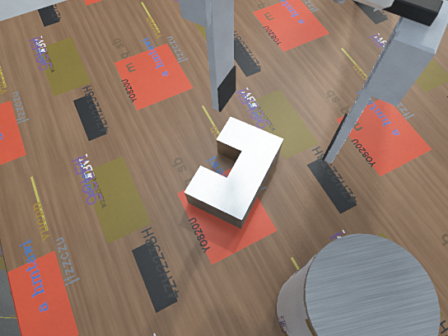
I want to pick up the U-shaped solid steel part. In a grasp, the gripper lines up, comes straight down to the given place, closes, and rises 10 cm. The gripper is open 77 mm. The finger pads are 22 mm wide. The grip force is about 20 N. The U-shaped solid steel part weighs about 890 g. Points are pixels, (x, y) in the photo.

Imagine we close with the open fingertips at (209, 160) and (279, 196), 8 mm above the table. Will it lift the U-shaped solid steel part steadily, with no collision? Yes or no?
Yes
